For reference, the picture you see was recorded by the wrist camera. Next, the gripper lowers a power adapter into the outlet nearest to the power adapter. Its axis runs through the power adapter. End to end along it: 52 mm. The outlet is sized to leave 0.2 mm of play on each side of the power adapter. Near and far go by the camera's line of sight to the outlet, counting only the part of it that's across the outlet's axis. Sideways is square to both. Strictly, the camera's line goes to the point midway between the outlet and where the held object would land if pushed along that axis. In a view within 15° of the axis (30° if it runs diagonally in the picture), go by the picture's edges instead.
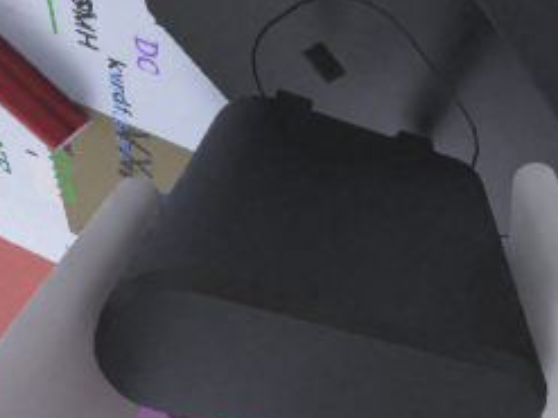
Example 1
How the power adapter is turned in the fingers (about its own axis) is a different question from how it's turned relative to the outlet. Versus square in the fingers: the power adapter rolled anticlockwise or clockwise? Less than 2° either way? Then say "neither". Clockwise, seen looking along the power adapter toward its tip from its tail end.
clockwise

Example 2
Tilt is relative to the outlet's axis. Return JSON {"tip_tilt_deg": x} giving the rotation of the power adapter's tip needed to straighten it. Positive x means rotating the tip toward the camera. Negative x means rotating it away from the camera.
{"tip_tilt_deg": 20.3}

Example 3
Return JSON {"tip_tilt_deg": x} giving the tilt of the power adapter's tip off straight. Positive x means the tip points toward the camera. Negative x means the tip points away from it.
{"tip_tilt_deg": -20.3}

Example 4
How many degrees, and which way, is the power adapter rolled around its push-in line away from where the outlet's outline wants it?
31.5° counterclockwise.

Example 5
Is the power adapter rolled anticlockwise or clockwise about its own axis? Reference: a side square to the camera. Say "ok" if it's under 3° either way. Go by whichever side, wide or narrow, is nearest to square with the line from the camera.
clockwise

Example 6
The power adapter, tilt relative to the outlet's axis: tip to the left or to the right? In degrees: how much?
12.8° left

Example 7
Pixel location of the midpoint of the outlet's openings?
[361, 109]

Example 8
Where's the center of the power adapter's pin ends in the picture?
[353, 123]

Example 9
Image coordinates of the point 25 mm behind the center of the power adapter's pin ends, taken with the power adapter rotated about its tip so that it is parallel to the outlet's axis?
[283, 230]

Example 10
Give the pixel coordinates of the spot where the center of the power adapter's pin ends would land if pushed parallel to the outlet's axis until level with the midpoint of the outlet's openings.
[362, 109]
